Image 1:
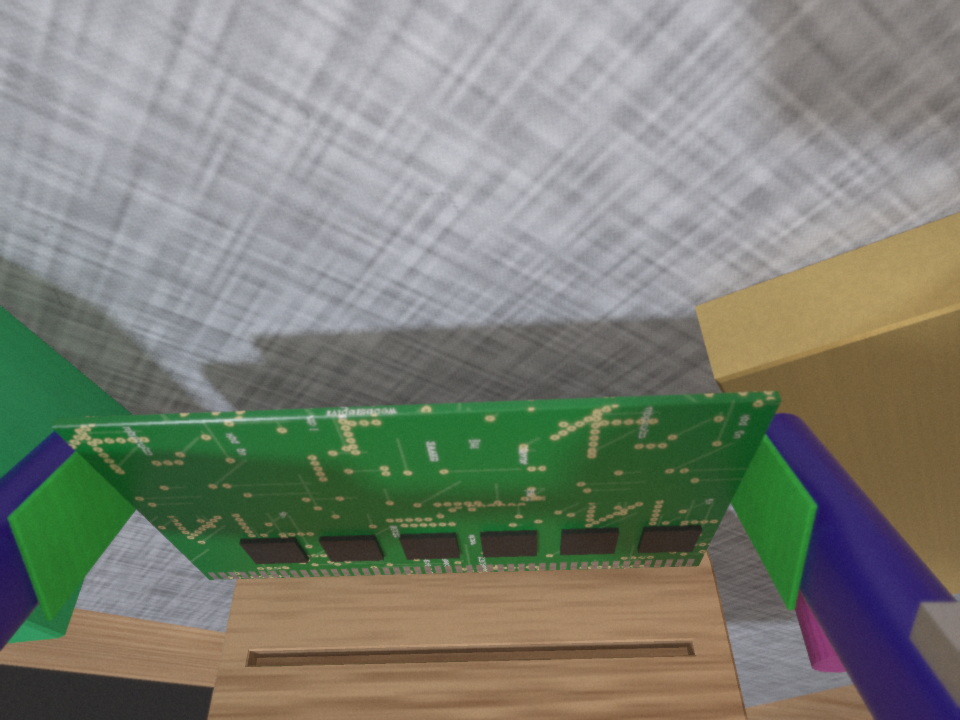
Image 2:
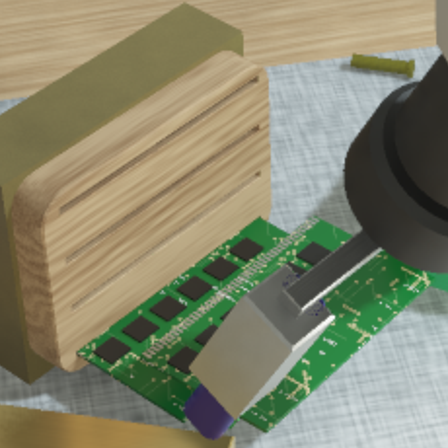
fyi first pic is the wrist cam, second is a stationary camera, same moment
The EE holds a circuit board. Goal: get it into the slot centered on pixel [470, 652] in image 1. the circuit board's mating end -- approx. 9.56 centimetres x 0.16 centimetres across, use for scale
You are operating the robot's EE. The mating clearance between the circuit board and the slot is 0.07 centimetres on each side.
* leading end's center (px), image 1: [450, 569]
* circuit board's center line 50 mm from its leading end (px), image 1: [416, 435]
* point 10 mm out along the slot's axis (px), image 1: [469, 639]
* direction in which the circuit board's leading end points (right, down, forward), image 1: [0.05, 0.61, 0.79]
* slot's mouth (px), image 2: [170, 238]
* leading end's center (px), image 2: [229, 283]
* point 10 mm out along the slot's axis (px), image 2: [190, 250]
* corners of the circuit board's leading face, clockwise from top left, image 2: [143, 351], [309, 218], [309, 221], [143, 355]
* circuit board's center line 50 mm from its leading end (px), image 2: [340, 343]
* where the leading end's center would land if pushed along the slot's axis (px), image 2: [177, 252]
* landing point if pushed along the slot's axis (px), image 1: [457, 612]

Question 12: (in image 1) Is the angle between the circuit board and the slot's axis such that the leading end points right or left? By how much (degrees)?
right, 2.1°

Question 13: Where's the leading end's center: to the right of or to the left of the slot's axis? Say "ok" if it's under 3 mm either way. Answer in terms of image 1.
ok

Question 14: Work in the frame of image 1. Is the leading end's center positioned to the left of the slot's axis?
yes

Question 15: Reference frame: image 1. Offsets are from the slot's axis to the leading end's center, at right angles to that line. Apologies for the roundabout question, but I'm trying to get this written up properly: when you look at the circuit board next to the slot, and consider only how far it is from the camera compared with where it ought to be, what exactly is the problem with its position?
It's too far from the camera

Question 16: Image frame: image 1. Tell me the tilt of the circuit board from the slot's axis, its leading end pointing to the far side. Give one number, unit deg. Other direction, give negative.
-0.4

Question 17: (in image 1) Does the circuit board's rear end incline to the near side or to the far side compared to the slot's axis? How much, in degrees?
far side, 0.4°

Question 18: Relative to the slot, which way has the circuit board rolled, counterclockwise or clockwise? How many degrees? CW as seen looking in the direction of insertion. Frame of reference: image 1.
clockwise, 0.6°

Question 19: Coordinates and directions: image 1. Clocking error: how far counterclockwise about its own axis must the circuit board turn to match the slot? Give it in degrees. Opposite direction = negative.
0.6
